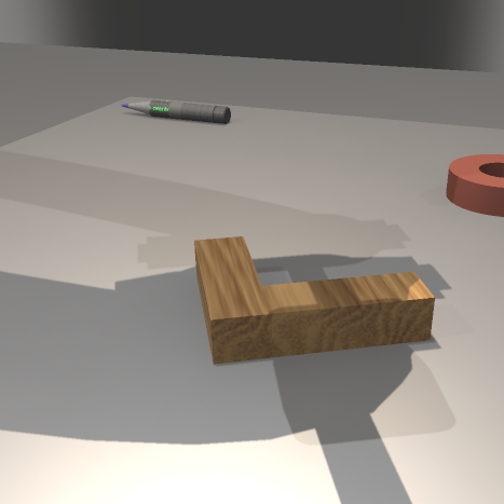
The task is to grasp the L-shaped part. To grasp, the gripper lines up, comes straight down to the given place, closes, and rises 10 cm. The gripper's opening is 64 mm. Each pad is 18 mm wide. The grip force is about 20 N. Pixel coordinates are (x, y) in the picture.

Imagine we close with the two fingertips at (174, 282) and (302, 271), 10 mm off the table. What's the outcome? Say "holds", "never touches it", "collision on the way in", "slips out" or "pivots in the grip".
holds
